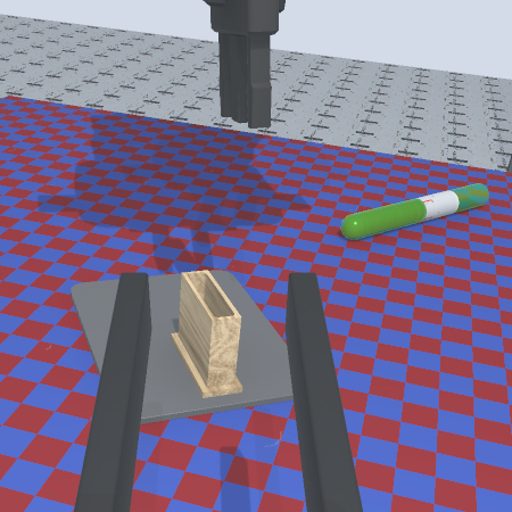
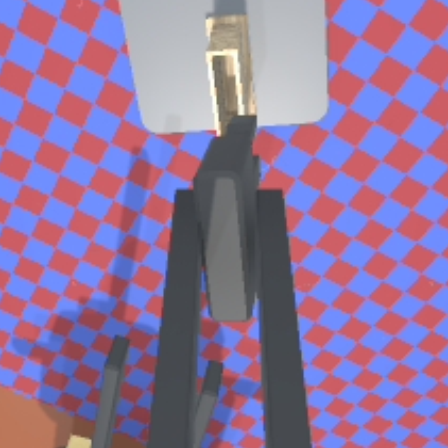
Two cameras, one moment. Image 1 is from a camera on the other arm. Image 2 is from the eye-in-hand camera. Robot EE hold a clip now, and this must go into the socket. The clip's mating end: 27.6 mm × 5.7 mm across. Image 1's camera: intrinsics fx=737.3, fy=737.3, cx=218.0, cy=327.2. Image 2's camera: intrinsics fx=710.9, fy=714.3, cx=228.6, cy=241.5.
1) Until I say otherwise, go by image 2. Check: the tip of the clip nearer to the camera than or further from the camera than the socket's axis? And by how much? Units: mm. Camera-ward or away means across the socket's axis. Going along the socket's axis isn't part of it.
nearer, 7 mm
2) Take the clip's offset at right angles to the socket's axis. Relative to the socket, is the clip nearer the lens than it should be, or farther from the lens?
Nearer
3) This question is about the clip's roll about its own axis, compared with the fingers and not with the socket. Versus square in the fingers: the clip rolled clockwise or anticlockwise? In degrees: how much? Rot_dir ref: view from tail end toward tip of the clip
anticlockwise, 5 deg
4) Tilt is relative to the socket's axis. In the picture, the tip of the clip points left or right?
right
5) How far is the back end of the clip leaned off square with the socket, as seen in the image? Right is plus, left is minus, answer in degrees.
-5°
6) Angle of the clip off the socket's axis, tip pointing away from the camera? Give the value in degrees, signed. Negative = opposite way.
7
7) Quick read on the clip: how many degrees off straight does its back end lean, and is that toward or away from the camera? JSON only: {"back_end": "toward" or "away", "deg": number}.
{"back_end": "toward", "deg": 7}
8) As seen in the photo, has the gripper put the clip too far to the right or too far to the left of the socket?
It has put it too far to the right.
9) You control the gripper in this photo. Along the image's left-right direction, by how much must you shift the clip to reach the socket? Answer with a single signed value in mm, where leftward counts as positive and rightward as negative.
+7 mm
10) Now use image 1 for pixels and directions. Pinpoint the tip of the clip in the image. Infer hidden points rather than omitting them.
x=244, y=121
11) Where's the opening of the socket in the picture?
x=210, y=293
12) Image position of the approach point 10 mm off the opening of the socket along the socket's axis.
x=212, y=264
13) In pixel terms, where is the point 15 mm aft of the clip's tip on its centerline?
x=243, y=65
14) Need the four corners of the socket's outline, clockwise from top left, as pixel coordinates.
x=186, y=274, x=205, y=272, x=235, y=315, x=215, y=317
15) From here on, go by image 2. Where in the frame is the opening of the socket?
x=227, y=100
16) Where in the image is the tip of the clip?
x=248, y=165
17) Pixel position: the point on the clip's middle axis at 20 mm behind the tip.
x=238, y=199
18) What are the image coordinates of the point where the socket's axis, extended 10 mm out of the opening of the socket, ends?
x=225, y=114
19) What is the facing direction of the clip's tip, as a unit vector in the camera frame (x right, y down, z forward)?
[0.13, -0.46, 0.88]
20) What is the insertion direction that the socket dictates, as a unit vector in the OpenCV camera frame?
[0.05, -0.58, 0.81]
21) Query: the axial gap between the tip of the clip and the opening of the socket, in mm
52 mm
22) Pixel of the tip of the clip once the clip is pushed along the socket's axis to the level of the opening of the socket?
x=254, y=80
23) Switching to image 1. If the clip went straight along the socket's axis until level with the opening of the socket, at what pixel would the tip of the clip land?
x=230, y=282
